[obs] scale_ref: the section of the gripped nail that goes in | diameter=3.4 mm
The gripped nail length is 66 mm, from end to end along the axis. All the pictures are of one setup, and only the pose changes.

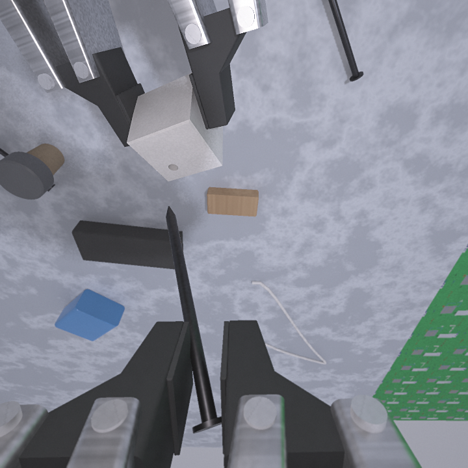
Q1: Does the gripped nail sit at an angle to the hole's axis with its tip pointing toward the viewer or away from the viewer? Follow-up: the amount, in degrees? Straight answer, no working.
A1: 15.8° away
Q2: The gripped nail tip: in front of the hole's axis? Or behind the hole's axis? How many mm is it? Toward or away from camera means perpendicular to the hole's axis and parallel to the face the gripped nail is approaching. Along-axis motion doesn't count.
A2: 0.1 mm behind
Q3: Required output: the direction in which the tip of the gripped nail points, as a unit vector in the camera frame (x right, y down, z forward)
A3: [-0.29, -0.76, 0.59]

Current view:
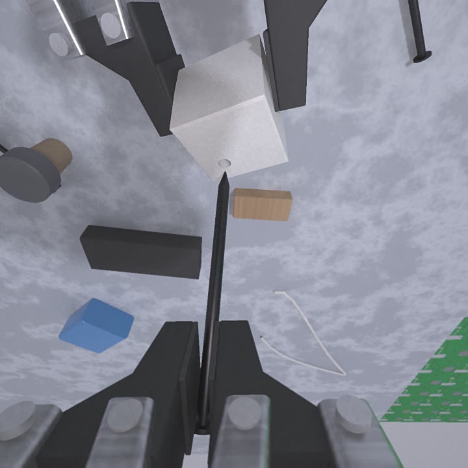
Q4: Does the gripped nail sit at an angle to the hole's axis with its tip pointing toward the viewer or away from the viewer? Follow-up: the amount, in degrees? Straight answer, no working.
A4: 7.1° toward
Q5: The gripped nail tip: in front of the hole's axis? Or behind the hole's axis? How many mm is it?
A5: 3.5 mm behind
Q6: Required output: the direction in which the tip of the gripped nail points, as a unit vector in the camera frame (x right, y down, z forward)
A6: [0.06, -0.94, 0.32]

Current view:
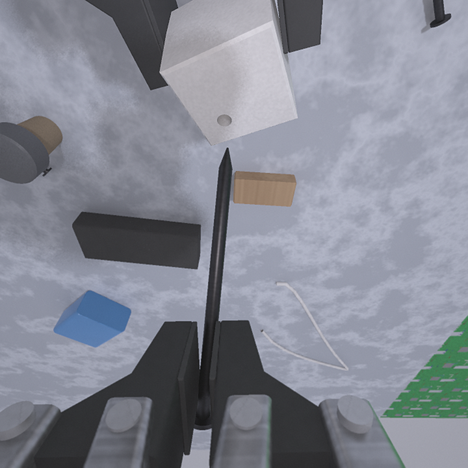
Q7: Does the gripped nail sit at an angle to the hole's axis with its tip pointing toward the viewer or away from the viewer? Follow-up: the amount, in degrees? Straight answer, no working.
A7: 24.3° toward
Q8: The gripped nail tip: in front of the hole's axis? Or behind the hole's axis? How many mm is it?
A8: 1.2 mm behind
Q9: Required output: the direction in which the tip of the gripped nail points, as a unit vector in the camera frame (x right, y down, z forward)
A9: [0.09, -1.00, 0.02]

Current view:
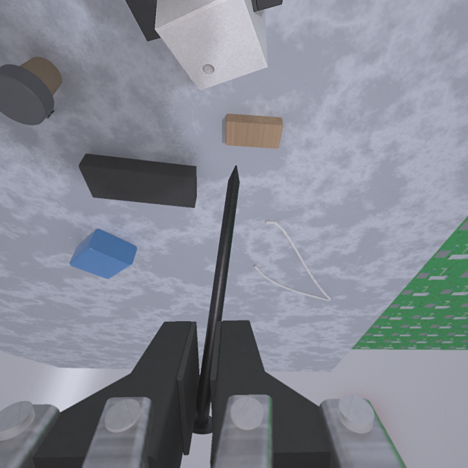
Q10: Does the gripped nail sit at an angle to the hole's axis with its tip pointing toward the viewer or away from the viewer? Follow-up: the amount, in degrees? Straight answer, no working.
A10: 0.6° toward
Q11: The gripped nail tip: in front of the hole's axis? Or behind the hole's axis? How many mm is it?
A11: 0.5 mm behind
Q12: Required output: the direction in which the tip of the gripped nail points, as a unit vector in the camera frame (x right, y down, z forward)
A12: [0.12, -0.96, 0.25]

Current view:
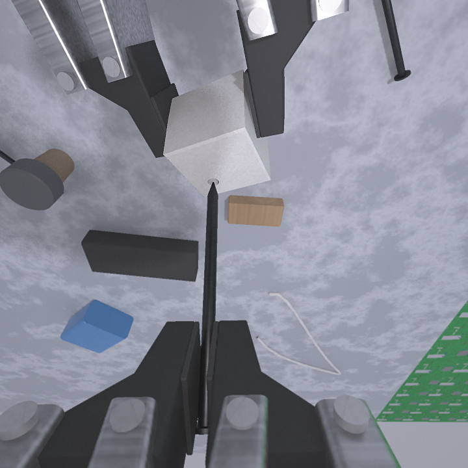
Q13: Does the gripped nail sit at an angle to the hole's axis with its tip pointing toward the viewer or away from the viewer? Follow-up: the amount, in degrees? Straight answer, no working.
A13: 0.0°
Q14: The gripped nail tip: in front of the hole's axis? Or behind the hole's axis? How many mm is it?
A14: 0.0 mm
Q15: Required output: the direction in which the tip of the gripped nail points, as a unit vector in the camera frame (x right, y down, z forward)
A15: [-0.02, -0.90, 0.44]

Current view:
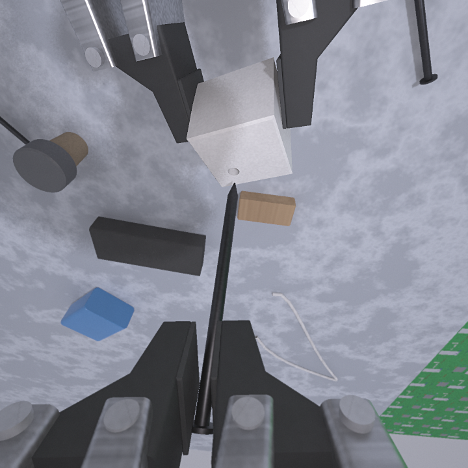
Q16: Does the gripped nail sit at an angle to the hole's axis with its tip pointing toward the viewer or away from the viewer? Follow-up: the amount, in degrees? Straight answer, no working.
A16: 0.2° toward
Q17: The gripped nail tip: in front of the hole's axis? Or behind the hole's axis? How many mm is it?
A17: 2.9 mm behind
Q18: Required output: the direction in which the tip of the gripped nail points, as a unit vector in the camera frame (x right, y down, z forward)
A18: [0.10, -0.89, 0.43]
